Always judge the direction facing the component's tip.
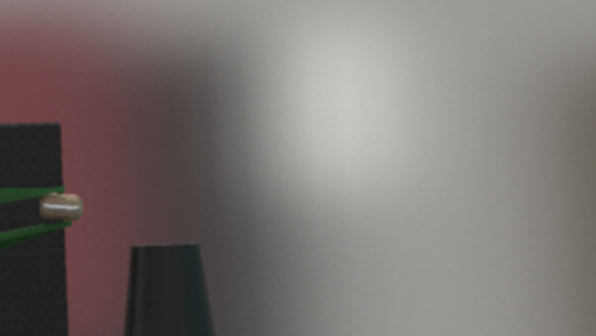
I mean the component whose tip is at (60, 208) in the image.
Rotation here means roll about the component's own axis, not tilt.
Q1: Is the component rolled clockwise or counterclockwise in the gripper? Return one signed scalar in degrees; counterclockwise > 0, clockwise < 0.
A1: -14.4
